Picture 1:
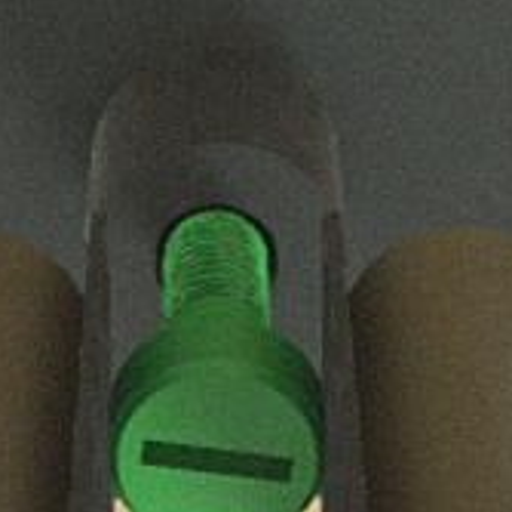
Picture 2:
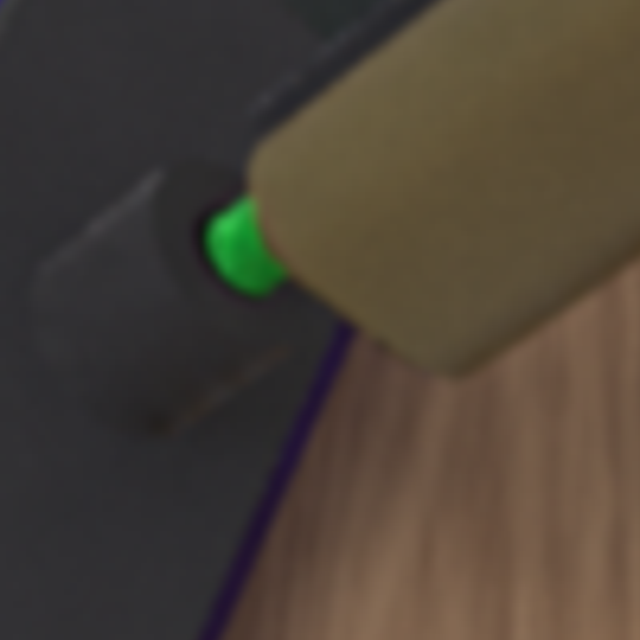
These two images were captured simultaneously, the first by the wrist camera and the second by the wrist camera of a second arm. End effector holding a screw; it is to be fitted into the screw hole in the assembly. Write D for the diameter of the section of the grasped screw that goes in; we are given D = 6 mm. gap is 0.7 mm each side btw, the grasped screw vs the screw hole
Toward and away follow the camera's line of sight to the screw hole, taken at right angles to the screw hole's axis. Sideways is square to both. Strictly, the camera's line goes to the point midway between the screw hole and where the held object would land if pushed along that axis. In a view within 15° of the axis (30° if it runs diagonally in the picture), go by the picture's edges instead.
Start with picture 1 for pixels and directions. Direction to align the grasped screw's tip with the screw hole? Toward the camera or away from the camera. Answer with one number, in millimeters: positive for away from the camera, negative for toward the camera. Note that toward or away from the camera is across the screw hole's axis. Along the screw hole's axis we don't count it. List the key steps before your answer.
Picture 1: leading end at (215, 254), screw hole at (216, 261)
Picture 2: leading end at (242, 256), screw hole at (234, 253)
Let g be the gap along the axis, d the offset away from picture 1's camera, and s the offset to the right in picture 1
s ≈ 0.0 mm
In picture 1 it looks -0.4 mm out along the axis: 0.47 g + 0.88 d = -0.4
In picture 2 it looks 0.3 mm out along the axis: 0.81 g - 0.25 d - 0.52 s = 0.3
Solving: g = 0.2 mm, d = -0.6 mm
So: 0.6

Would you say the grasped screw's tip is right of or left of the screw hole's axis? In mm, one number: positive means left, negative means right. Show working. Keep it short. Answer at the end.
Leading end at (215, 254), screw hole at (216, 261)
Gap along the axis ≈ 0.2 mm
Pushed straight in, it lands at (215, 253)
Its miss has a component of 0.7 px left
Scale that way ≈ 17.21 px/mm
Offset = 0.7 / 17.21 = 0.0 mm
So: 0.0

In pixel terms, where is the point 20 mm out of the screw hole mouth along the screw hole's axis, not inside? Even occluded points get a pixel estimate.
(217, 446)

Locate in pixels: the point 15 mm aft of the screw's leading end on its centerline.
(216, 387)

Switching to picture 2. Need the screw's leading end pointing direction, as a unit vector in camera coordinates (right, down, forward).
[-0.60, 0.43, 0.67]

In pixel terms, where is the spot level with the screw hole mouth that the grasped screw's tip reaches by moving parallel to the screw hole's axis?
(241, 257)

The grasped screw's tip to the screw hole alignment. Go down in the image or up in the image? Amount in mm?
0.5 mm up
